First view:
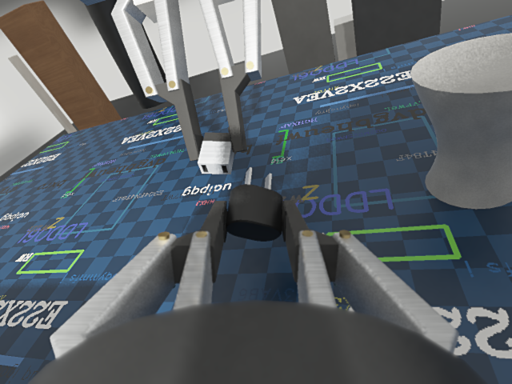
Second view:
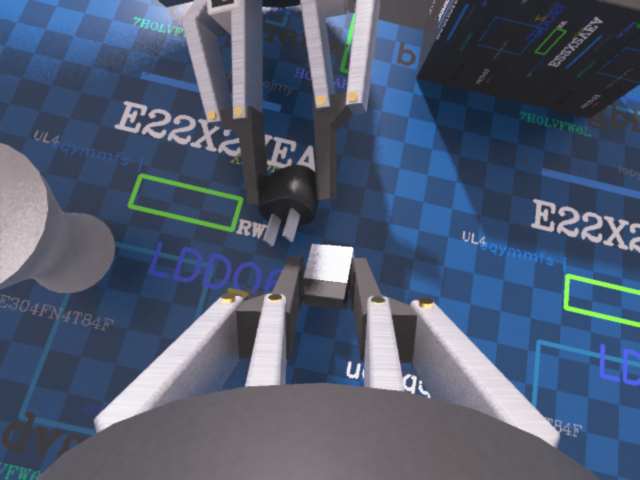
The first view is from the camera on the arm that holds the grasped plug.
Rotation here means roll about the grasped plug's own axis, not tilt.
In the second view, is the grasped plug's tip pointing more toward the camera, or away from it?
toward
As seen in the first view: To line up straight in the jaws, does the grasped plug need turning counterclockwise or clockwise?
counterclockwise
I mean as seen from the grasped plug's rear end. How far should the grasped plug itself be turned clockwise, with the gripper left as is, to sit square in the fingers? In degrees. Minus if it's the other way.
-22
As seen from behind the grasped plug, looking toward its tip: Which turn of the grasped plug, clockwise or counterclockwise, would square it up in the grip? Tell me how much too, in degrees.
22° counterclockwise
